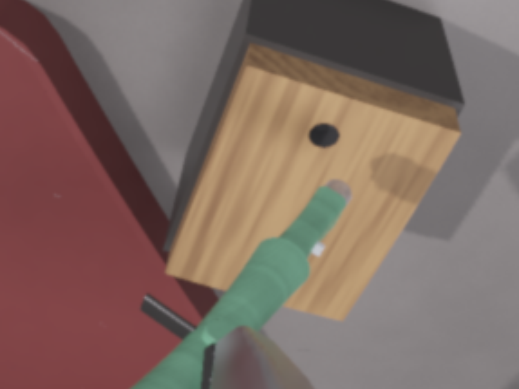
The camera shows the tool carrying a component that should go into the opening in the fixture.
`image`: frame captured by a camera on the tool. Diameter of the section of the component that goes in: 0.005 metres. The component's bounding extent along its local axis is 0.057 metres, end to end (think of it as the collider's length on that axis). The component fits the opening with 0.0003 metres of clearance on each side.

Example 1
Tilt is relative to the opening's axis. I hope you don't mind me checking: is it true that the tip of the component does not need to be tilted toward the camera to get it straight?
No
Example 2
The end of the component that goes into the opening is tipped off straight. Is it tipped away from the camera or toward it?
away
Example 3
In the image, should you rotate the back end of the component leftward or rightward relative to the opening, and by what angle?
Rightward, 23°
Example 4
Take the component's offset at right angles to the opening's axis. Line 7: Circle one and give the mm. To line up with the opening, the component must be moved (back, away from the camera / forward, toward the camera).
Forward, toward the camera, 2.6 mm
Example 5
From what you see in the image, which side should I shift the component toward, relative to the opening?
The left
